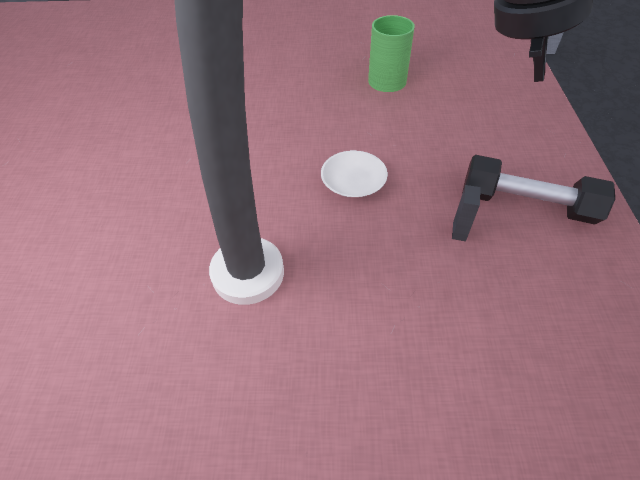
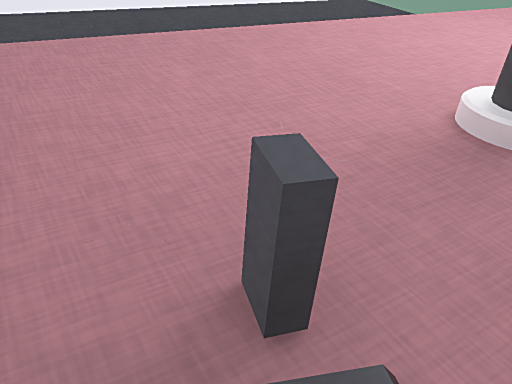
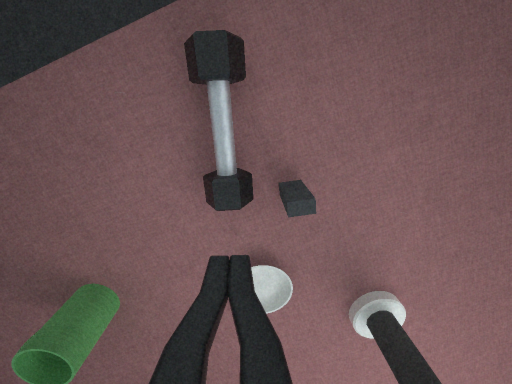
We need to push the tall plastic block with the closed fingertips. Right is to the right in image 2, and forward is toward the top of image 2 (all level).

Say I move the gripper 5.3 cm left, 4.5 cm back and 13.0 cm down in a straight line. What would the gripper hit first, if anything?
Nothing
